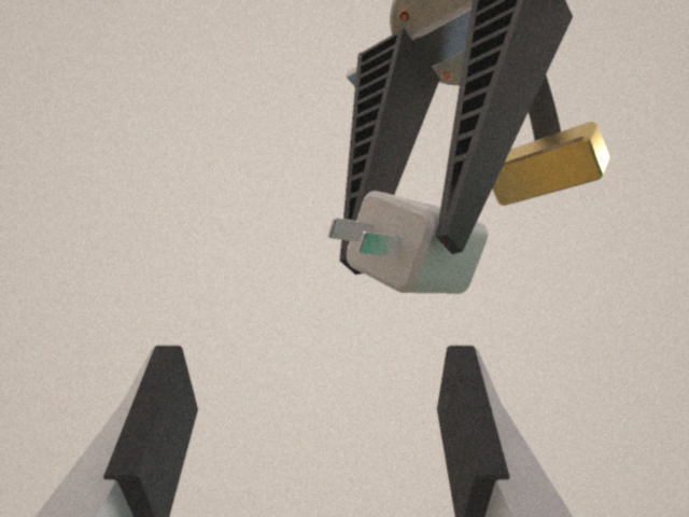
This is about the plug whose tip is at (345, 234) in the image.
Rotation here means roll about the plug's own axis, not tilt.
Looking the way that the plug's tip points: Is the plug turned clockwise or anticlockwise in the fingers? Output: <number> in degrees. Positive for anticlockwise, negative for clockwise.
+31
